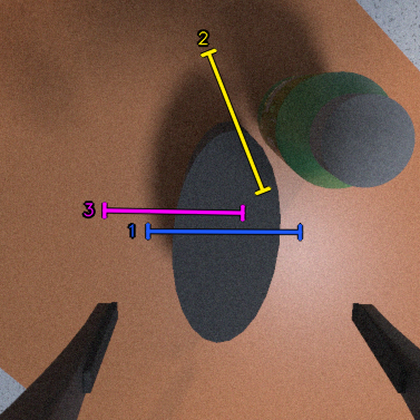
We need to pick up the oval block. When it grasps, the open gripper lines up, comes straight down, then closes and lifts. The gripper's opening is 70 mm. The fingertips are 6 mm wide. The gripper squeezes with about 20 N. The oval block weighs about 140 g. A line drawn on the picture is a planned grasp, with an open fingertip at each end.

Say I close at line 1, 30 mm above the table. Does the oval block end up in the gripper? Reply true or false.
true
